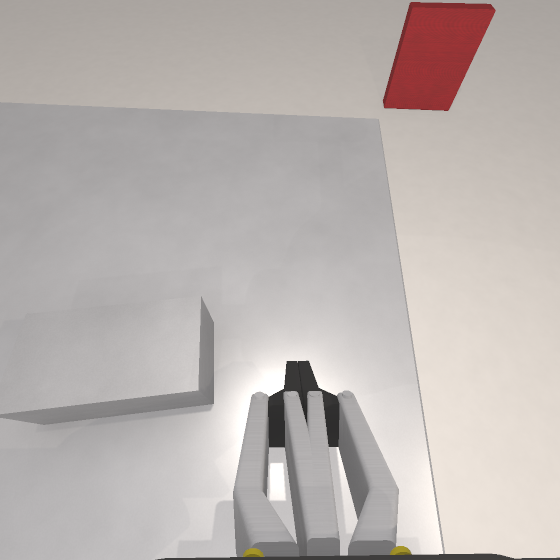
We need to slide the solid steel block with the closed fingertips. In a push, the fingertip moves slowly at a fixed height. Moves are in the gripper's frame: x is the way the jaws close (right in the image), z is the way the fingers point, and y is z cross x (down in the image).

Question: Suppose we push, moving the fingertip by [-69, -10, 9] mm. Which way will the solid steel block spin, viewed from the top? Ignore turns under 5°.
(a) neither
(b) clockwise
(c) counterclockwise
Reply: a

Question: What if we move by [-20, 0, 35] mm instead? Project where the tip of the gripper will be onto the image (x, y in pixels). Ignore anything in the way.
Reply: [266, 353]

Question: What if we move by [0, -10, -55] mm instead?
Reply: [306, 422]

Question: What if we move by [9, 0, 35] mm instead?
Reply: [307, 352]

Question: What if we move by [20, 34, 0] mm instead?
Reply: [330, 427]

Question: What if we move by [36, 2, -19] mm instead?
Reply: [366, 398]

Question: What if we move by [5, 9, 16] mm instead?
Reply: [303, 378]

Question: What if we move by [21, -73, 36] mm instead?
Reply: [324, 249]
